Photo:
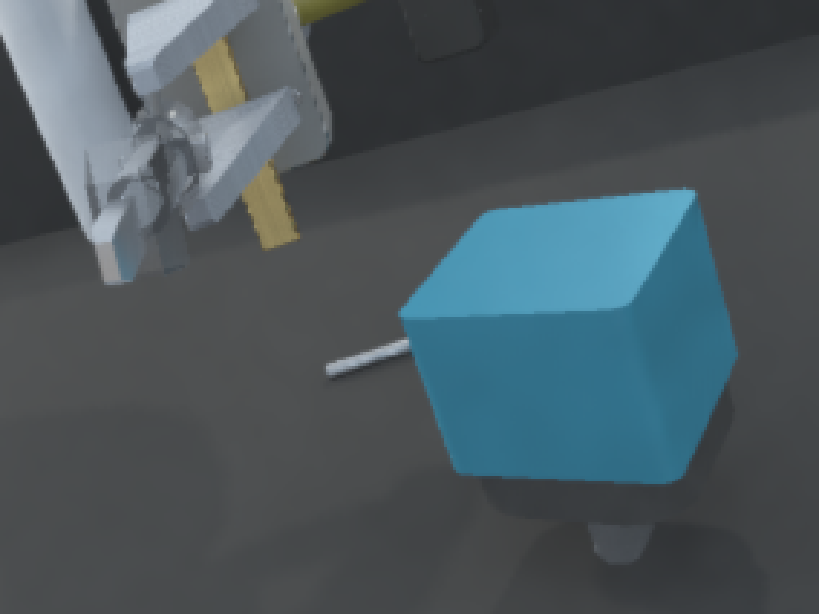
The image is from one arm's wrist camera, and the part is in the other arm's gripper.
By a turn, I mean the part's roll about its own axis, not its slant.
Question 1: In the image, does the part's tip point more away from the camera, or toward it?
toward
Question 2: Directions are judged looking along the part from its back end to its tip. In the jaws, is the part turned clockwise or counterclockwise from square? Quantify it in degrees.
counterclockwise, 8.6°
